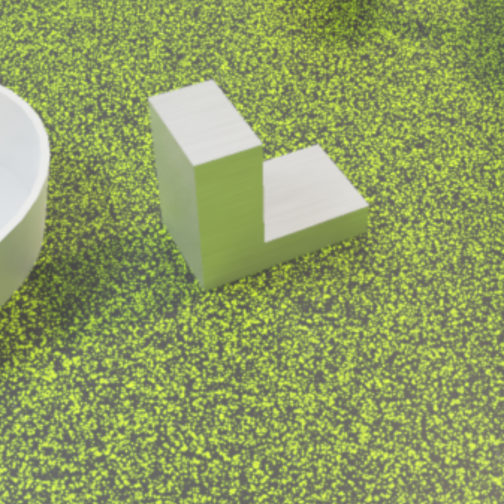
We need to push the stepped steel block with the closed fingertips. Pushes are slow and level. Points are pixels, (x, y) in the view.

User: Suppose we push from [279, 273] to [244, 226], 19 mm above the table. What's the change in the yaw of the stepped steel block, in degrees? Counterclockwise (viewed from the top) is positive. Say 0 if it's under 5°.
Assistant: 0
